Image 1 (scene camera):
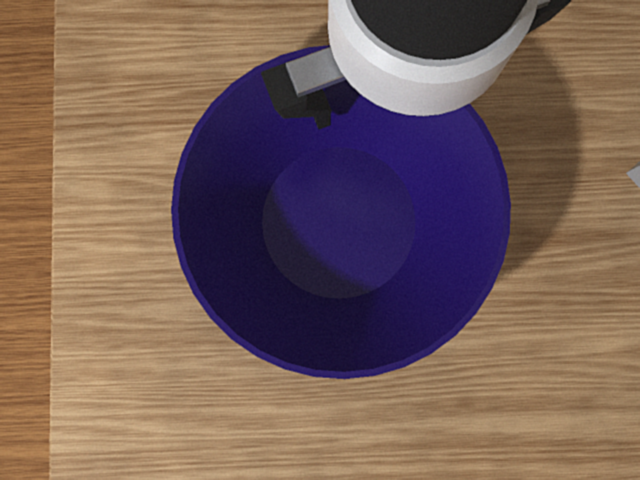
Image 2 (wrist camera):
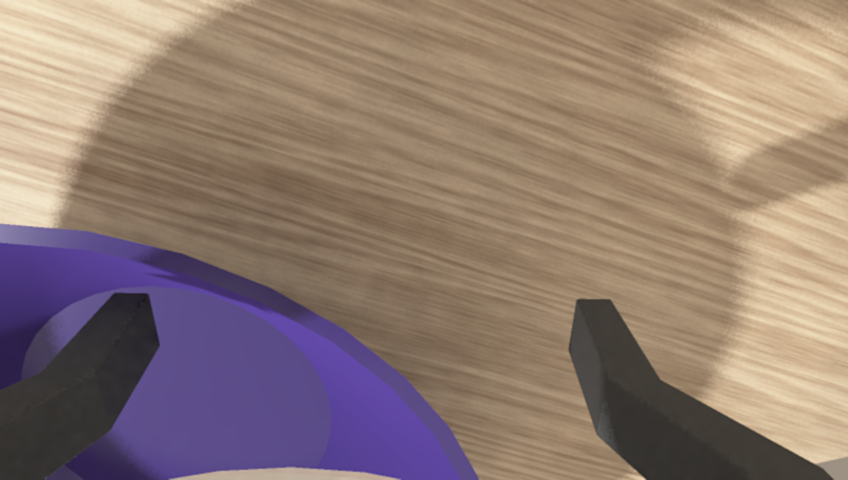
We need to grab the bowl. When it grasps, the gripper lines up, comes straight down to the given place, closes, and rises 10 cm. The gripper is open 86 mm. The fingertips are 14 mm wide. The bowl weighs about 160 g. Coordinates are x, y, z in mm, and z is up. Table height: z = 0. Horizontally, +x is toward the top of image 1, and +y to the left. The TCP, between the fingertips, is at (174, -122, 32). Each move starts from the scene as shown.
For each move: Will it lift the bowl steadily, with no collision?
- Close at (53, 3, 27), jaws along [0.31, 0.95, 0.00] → No
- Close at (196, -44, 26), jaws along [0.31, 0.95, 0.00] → No
